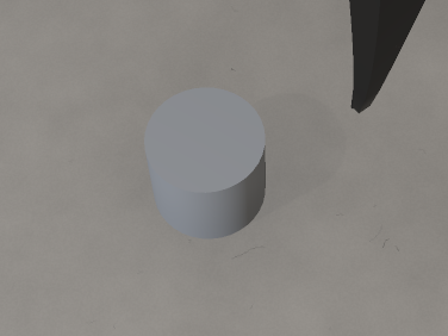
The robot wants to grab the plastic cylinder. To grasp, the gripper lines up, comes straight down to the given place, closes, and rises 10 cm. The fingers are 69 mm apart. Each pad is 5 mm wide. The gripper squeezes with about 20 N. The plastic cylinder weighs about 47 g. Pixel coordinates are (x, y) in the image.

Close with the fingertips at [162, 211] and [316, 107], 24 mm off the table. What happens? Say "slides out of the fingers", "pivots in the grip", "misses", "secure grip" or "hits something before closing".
secure grip
